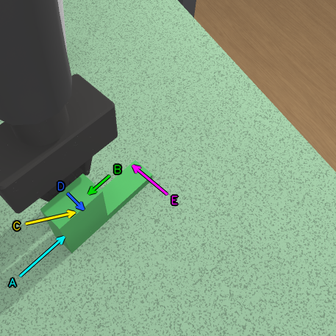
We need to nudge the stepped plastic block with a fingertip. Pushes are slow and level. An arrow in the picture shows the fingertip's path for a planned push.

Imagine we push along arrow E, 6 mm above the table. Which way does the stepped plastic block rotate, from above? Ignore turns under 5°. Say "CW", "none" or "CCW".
CCW
